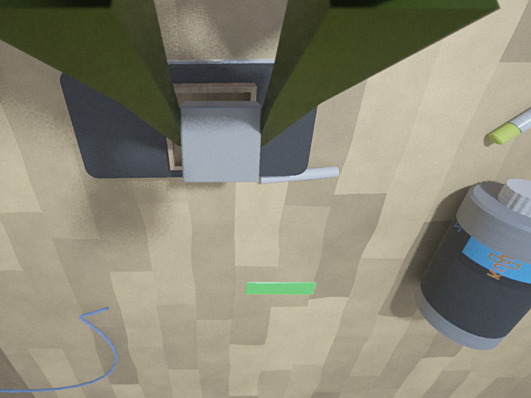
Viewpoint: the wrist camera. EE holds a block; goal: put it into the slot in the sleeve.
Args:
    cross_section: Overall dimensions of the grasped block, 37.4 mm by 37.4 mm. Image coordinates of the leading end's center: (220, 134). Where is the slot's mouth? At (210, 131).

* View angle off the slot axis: 22.9°
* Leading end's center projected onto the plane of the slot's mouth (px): (220, 131)
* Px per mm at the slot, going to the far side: 1.6
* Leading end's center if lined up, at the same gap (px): (209, 135)
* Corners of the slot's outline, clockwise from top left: (166, 93), (251, 92), (247, 165), (174, 166)
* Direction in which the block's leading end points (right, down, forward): [0.00, -0.31, 0.95]
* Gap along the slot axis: 4.8 mm
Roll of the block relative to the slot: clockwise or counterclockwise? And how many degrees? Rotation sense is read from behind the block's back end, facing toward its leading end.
0.7° clockwise
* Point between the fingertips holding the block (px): (220, 139)
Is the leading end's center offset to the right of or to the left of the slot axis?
Right
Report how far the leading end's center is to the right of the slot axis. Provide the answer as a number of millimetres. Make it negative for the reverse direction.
+6.1
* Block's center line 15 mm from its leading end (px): (220, 141)
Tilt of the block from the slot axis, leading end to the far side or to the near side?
Far side
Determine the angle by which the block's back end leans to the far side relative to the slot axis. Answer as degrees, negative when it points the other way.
-10.6
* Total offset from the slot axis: 6.1 mm
